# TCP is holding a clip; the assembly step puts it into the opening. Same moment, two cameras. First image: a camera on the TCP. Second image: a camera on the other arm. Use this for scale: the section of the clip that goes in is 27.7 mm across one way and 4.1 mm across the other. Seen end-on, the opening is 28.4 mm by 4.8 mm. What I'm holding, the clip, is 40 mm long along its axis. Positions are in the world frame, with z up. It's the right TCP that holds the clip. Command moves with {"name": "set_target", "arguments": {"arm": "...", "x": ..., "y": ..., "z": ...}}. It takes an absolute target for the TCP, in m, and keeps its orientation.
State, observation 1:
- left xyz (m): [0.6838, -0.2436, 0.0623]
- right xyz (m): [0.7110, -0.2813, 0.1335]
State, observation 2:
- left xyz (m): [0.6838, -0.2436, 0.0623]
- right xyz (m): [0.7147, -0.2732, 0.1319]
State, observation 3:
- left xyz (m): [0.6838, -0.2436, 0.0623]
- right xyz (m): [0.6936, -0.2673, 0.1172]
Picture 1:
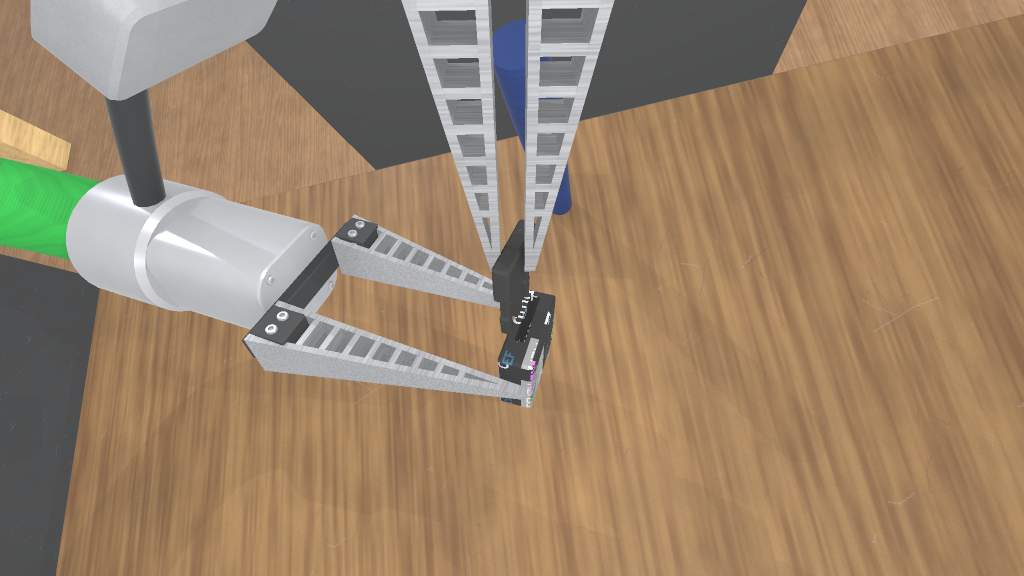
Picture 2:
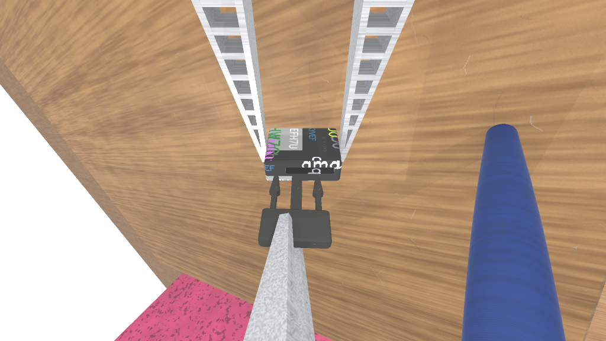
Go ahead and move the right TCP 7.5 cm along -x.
{"name": "set_target", "arguments": {"arm": "right", "x": 0.6186, "y": -0.2673, "z": 0.1172}}
